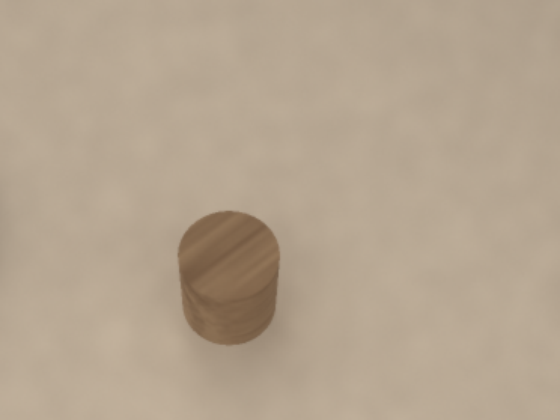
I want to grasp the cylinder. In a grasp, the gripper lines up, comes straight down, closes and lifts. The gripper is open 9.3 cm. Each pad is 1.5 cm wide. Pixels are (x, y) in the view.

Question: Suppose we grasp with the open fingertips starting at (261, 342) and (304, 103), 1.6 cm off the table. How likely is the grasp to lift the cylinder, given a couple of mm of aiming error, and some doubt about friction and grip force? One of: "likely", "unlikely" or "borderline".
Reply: borderline
